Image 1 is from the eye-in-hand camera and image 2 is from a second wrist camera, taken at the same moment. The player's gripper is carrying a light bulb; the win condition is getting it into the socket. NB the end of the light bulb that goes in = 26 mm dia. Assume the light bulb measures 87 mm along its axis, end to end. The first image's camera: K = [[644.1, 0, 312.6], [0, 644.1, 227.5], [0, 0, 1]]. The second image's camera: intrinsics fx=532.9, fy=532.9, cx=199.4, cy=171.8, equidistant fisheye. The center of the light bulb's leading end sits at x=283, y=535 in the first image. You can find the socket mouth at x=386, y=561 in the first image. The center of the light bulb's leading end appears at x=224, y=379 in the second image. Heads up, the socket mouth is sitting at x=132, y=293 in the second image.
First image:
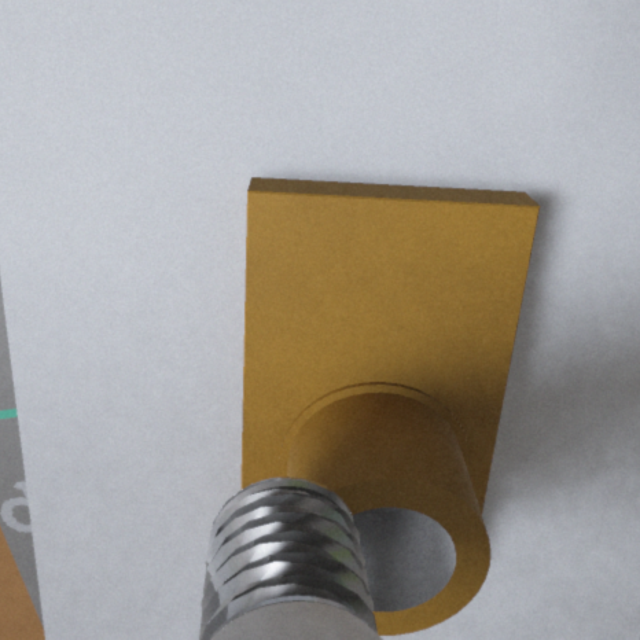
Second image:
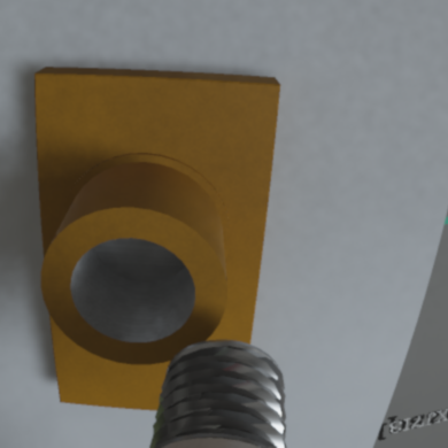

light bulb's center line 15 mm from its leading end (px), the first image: x=287, y=609
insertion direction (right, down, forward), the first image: [0.00, -0.35, 0.94]
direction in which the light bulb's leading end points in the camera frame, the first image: [-0.09, -0.28, 0.96]
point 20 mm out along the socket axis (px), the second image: x=120, y=353
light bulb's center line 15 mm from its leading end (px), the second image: x=219, y=433
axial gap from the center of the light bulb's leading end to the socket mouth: 9 mm
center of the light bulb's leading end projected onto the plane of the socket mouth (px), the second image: x=222, y=352
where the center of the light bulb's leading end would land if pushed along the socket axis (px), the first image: x=285, y=495
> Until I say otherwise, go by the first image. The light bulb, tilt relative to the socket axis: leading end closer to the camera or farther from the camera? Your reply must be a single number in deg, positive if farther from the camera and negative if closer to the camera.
4
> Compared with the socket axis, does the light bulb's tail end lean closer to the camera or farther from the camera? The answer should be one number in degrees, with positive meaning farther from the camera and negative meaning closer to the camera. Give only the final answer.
-4
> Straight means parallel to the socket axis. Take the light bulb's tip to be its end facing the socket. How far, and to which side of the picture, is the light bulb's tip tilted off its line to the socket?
5° to the left
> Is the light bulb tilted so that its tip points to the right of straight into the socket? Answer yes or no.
no
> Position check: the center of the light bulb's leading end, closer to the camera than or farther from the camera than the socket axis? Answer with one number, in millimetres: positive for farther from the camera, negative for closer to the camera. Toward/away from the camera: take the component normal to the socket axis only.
-17
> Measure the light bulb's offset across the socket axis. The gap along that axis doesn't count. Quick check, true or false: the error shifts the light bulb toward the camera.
True
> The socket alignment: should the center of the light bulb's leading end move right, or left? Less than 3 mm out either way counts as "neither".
right
